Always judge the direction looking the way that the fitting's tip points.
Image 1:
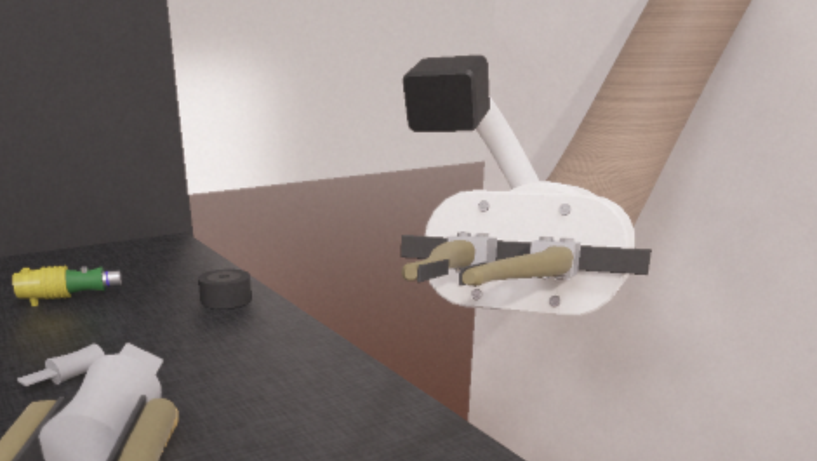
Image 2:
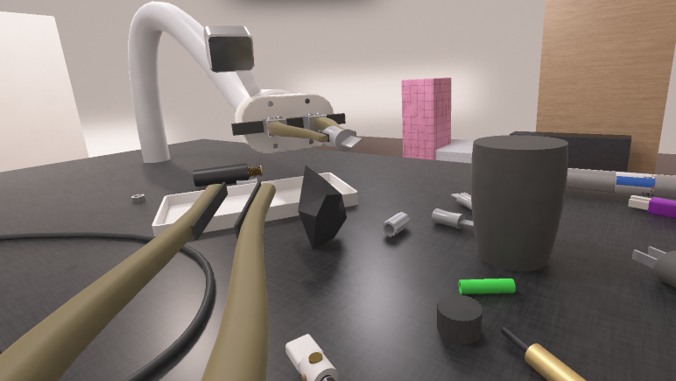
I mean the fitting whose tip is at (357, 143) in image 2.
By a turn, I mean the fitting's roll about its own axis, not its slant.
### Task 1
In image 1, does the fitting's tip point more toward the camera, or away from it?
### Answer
Away
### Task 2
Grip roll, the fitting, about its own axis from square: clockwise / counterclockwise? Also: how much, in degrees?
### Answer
Clockwise, 30°
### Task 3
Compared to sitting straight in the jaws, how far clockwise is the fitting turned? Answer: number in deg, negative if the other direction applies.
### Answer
30
